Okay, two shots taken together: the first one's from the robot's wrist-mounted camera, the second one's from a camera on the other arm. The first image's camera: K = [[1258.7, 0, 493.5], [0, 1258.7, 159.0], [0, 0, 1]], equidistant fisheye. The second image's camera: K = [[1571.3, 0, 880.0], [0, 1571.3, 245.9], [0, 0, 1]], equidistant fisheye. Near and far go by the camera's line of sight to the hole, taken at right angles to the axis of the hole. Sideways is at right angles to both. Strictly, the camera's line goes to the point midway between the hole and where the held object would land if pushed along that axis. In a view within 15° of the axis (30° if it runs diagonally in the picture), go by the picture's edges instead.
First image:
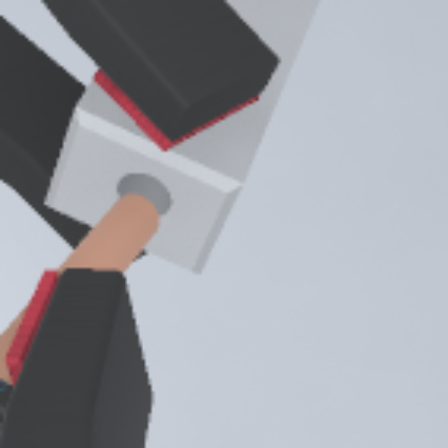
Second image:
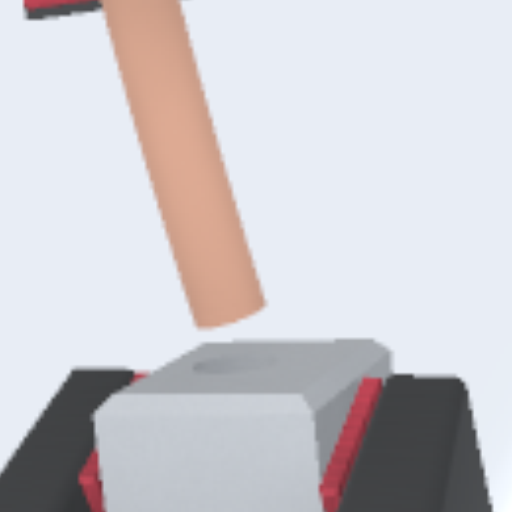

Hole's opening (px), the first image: [144, 195]
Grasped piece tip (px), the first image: [136, 216]
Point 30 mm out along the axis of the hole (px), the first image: [77, 334]
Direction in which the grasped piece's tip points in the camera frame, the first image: [0.15, -0.42, 0.90]
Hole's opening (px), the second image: [235, 363]
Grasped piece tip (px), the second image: [230, 314]
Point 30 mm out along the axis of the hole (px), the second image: [213, 61]
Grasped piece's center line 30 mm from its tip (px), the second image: [145, 22]
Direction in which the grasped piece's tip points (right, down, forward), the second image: [0.20, 0.94, 0.28]
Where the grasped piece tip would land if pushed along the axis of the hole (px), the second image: [235, 363]
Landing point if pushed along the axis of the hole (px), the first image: [146, 195]
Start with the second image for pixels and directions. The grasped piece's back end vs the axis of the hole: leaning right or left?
Left
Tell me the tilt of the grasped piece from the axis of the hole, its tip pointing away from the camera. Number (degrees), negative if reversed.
3.6
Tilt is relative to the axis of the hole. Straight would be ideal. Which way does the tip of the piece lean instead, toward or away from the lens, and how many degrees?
Away from the lens, 3.6°
